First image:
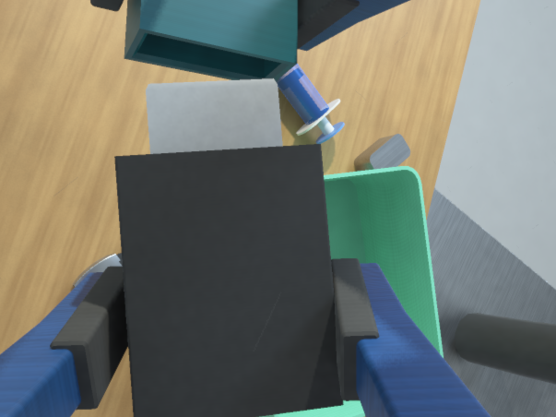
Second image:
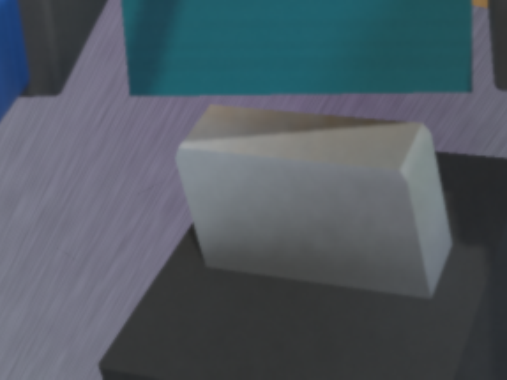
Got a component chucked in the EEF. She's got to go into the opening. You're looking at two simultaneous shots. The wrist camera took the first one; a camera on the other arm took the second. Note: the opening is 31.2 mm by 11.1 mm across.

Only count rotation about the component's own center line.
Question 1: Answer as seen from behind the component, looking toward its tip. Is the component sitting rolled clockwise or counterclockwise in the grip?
Clockwise

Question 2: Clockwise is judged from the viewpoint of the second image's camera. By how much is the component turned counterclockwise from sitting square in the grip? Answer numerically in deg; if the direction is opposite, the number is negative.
9

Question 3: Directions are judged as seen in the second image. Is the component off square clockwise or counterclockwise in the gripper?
Counterclockwise

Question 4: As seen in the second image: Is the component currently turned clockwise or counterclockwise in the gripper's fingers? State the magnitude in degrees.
Counterclockwise, 9°
